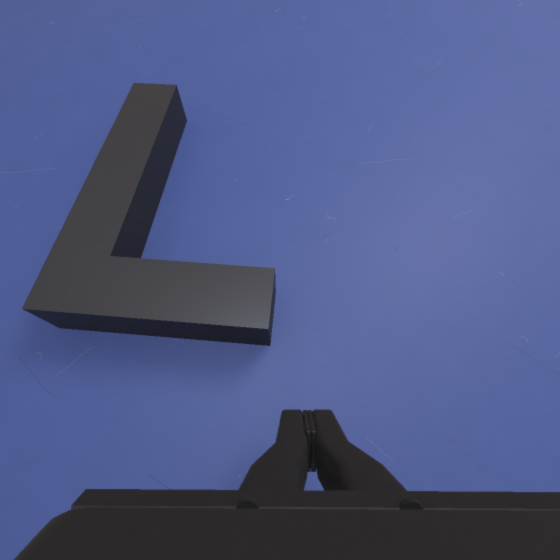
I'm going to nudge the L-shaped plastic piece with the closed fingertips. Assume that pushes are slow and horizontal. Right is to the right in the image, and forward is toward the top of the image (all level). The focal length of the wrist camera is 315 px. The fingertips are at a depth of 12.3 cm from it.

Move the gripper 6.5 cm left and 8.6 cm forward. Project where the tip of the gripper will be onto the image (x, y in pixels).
(173, 242)

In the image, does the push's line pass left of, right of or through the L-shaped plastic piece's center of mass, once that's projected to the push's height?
Right of it

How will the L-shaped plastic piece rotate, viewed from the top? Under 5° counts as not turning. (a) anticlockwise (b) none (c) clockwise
a

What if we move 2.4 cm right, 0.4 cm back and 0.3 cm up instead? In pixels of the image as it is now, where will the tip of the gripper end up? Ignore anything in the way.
(372, 438)

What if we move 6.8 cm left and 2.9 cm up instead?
(94, 423)

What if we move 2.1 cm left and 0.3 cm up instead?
(253, 427)

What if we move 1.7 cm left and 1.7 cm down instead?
(266, 428)
